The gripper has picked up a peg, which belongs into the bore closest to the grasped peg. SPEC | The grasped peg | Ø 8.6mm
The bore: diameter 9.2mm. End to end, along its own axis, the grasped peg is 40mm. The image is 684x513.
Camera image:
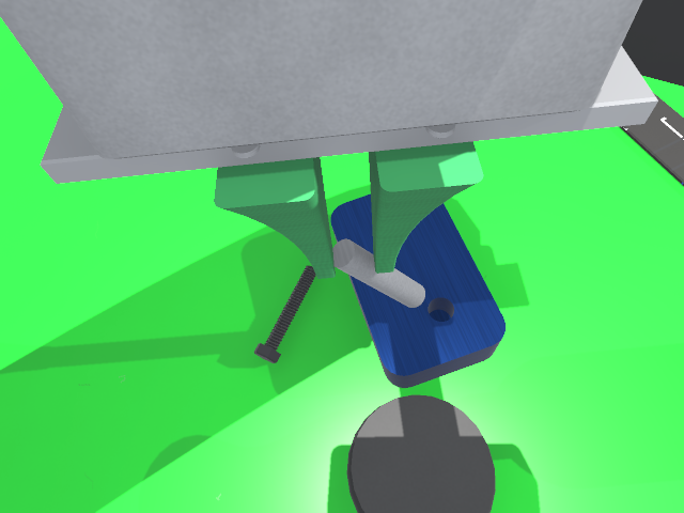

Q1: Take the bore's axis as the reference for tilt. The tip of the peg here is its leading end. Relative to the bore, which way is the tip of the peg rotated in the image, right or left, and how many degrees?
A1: Right, 30 degrees

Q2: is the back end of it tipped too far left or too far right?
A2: left

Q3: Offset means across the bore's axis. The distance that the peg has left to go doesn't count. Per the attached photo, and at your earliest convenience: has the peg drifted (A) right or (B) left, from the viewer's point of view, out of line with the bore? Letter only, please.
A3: B

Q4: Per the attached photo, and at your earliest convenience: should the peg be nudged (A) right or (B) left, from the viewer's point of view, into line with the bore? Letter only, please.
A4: A
